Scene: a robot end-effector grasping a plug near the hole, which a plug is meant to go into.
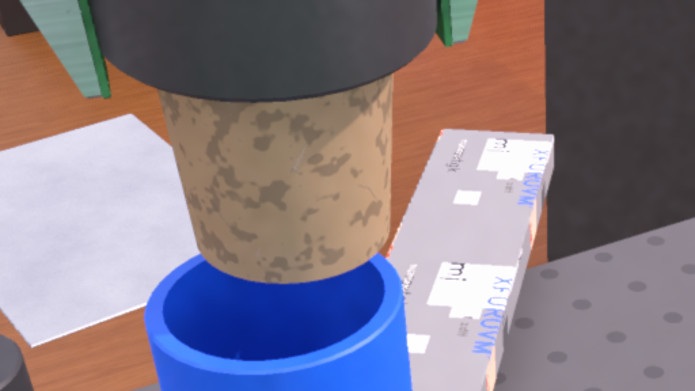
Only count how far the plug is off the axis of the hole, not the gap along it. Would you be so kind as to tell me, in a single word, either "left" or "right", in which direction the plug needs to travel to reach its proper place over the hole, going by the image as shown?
left

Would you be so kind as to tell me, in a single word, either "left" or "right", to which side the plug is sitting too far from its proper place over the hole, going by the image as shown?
right

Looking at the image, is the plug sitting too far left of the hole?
No

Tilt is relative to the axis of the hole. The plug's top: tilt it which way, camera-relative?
Away from the camera.

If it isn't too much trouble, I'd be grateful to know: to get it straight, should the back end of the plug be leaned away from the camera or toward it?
Away

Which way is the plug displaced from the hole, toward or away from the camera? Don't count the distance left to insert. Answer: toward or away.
away

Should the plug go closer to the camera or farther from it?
Closer

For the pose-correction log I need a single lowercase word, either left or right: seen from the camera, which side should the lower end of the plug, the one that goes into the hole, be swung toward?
right
